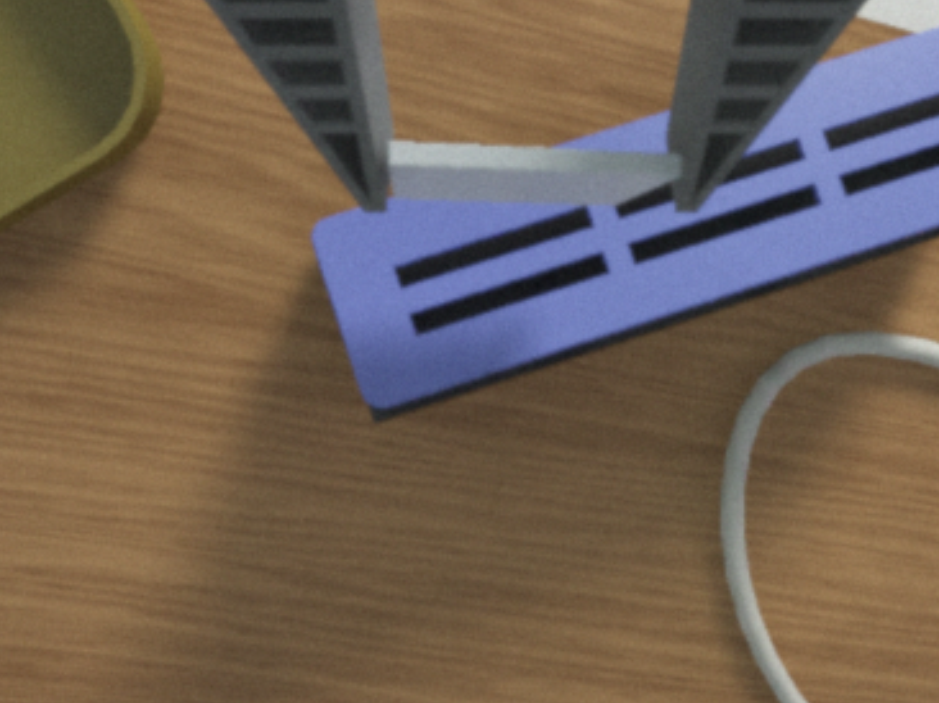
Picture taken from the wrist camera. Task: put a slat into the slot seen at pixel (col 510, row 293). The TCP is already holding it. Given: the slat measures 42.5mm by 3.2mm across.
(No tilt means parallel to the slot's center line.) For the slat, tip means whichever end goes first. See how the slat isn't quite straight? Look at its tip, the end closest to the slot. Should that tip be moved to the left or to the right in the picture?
Right
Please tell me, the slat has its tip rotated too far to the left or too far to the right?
Too far to the left.
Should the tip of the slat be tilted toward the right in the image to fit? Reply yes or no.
yes
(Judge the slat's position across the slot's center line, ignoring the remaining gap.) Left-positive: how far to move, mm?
-1.8 mm
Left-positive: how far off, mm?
1.8 mm
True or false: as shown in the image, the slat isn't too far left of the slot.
False
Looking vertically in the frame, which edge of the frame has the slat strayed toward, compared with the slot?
The top edge
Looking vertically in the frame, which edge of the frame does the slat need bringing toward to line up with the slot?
The bottom edge
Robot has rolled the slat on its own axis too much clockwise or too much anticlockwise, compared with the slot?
clockwise
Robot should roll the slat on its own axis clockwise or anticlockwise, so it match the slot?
anticlockwise
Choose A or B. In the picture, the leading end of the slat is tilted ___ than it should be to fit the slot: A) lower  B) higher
B
